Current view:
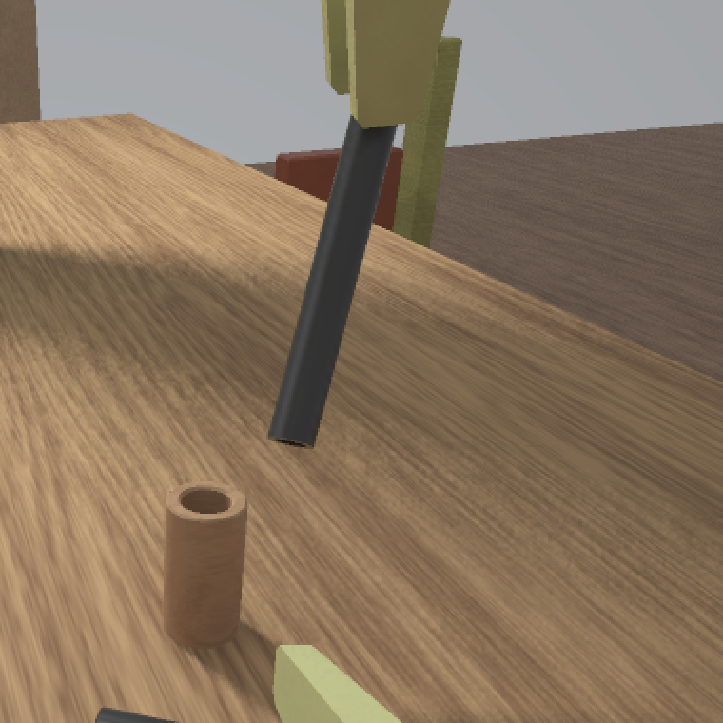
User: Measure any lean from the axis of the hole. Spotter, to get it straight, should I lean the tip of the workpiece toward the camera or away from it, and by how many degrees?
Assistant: Away from the camera, 33°
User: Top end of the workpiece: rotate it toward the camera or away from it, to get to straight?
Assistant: Toward
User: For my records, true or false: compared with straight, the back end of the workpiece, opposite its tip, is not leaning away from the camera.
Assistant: False
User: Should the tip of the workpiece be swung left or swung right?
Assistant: It should be swung right.
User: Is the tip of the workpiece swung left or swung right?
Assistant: It's swung left.
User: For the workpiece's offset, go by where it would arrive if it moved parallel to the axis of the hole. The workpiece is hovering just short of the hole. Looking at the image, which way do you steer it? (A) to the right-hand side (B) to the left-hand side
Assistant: B
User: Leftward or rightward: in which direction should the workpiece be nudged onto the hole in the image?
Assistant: Leftward
